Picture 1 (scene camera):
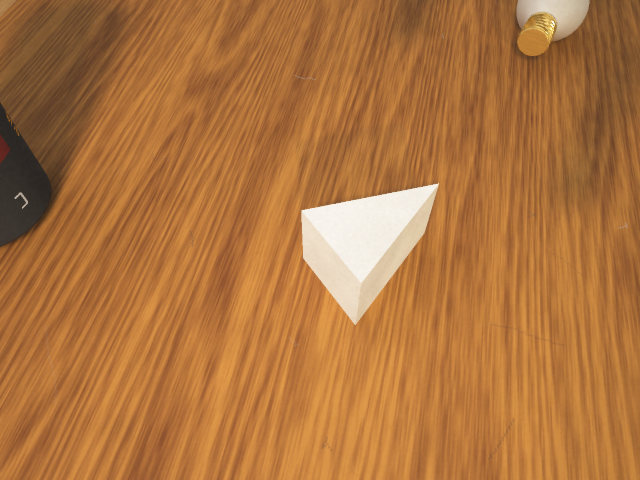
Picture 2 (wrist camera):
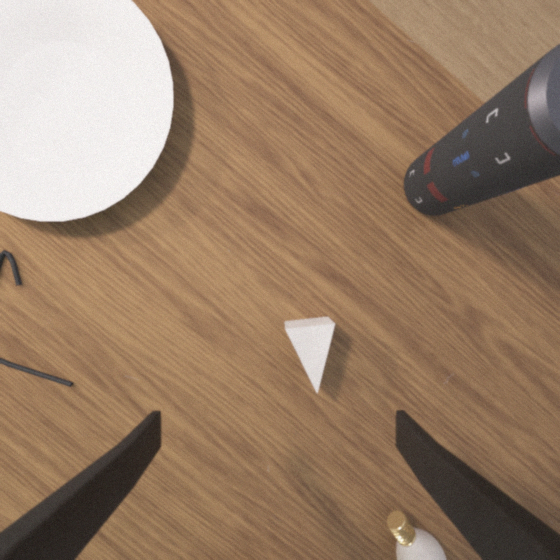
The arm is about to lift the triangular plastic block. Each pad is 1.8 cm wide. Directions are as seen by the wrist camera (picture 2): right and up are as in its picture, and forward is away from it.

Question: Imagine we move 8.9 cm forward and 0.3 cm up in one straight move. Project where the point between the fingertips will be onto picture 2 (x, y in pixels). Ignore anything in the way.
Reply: [278, 367]

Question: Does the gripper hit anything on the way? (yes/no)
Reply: no

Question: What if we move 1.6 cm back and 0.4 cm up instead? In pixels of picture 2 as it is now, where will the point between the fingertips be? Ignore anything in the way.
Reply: [278, 437]

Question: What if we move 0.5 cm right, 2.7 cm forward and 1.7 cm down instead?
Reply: [287, 435]

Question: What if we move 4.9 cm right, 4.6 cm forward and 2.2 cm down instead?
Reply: [357, 427]

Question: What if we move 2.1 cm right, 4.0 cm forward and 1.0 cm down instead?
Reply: [313, 412]

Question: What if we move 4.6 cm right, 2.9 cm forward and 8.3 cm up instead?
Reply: [360, 255]

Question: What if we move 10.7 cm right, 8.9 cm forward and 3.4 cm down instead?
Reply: [419, 415]

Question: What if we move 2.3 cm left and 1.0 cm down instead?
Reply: [229, 450]

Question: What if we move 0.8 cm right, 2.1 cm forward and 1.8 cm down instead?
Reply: [293, 443]
